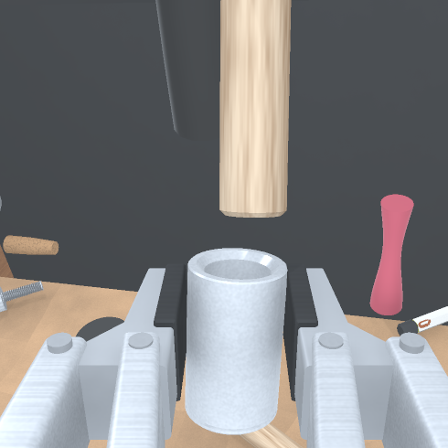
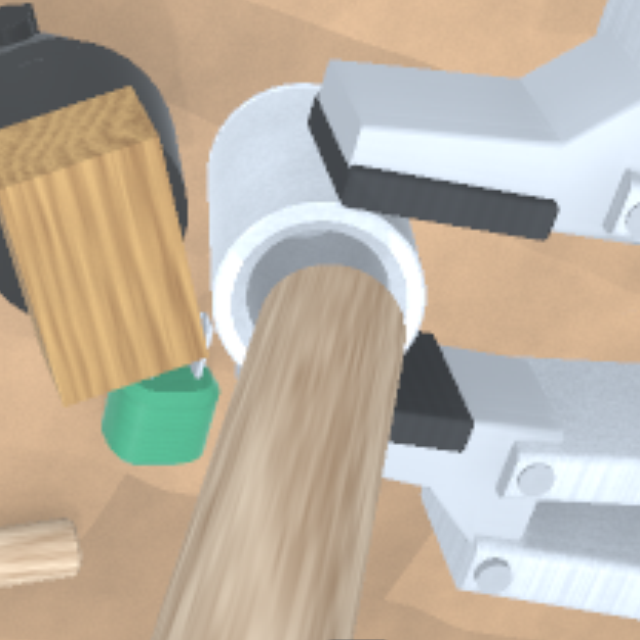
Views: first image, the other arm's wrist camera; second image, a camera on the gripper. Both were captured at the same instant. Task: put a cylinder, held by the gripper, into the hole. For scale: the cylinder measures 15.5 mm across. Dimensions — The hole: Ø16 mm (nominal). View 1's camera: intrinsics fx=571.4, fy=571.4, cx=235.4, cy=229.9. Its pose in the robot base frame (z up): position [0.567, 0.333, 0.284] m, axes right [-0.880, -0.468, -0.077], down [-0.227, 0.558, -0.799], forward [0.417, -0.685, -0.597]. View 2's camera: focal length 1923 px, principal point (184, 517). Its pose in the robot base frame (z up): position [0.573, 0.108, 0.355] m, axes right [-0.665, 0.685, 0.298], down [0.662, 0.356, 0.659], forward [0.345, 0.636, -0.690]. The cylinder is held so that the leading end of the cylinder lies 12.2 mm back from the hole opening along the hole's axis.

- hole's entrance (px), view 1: (237, 263)
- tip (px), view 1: (252, 214)
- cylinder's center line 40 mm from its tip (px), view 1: (255, 35)
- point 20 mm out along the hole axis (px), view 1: (241, 181)
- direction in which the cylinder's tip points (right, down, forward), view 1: [-0.01, 0.99, 0.13]
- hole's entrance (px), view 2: (319, 303)
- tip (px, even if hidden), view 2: (332, 328)
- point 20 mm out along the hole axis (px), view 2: (331, 387)
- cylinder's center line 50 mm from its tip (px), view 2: (266, 587)
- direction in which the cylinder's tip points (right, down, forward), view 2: [0.17, -0.51, 0.84]
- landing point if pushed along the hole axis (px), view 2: (325, 279)
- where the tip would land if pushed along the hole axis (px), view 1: (250, 264)

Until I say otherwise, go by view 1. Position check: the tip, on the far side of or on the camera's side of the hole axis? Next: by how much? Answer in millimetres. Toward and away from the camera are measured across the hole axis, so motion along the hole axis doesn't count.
far side, 0.3 mm

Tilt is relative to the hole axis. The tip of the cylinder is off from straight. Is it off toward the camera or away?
toward

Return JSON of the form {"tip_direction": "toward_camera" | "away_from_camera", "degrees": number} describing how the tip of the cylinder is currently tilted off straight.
{"tip_direction": "toward_camera", "degrees": 10}

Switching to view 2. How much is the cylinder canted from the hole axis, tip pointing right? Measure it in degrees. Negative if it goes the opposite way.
10

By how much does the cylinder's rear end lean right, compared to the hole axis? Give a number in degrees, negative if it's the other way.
-10
